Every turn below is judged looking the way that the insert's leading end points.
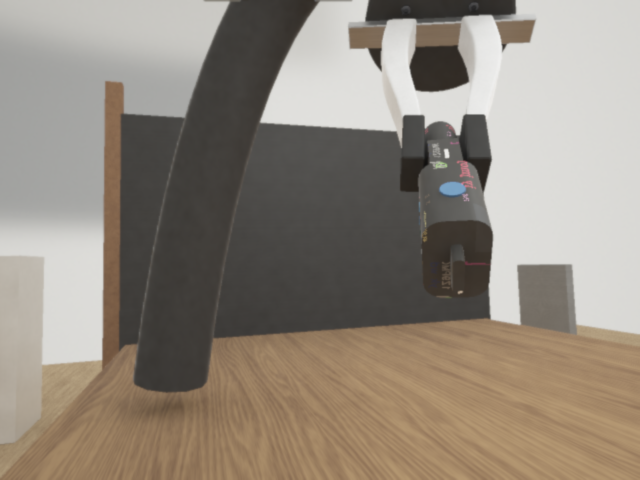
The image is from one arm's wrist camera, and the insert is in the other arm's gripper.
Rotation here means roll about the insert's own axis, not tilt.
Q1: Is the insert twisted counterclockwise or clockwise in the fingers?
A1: Clockwise

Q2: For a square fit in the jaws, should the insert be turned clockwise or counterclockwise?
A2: Counterclockwise
